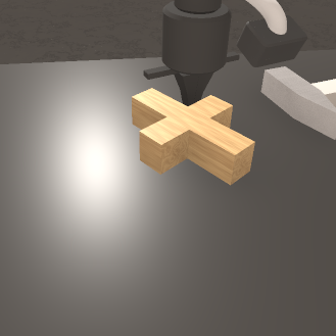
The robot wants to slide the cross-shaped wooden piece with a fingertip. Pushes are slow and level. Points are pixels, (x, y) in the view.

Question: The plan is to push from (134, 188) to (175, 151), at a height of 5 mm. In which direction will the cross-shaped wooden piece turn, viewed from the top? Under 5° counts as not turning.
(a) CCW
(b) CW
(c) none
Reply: c
